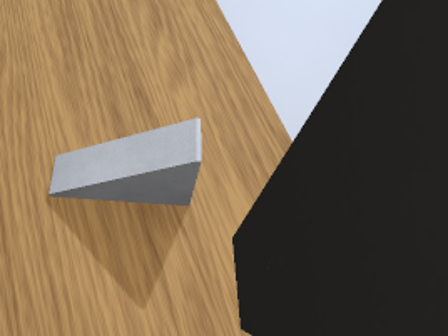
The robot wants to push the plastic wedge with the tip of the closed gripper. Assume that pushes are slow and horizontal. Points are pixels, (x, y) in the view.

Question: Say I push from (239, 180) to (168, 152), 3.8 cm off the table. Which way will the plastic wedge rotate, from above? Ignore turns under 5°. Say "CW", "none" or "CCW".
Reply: none
